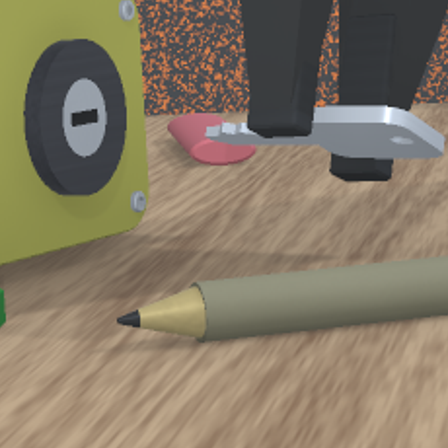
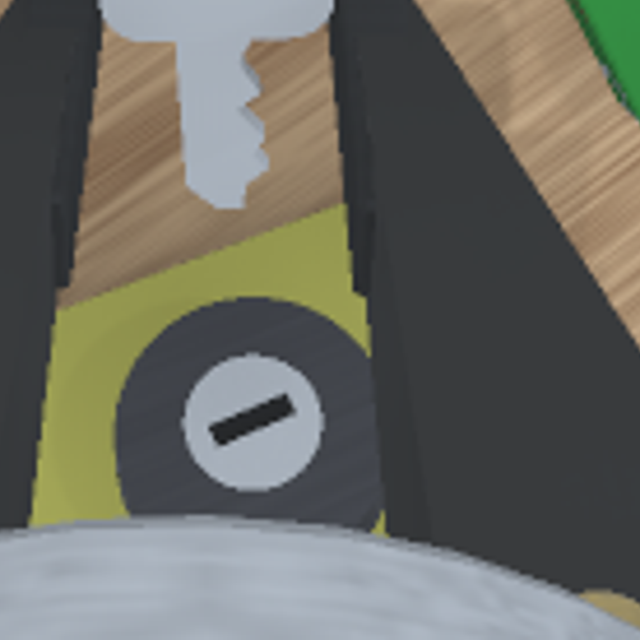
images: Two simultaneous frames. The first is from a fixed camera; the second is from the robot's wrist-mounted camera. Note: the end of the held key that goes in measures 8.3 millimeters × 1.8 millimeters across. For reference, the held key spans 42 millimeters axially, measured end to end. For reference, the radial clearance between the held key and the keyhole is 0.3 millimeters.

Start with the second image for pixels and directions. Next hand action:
Roll the held key 23° counterclockwise, as seen from its tail end. Move the held key 1.0 mm right and 2.8 mm closer to the camera. Then push it straight in.
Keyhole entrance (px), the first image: (84, 117)
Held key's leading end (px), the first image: (209, 133)
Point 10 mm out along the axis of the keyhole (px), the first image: (130, 117)
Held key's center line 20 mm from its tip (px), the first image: (308, 133)
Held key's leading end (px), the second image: (230, 200)
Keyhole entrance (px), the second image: (252, 419)
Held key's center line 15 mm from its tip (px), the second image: (222, 79)
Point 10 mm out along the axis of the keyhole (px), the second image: (248, 349)
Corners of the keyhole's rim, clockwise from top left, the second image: (207, 426), (286, 392), (297, 413), (217, 448)
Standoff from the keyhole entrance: 26.5 mm
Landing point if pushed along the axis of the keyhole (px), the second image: (241, 394)
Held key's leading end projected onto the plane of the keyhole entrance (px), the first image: (85, 134)

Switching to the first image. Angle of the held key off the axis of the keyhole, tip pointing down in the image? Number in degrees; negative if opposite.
0
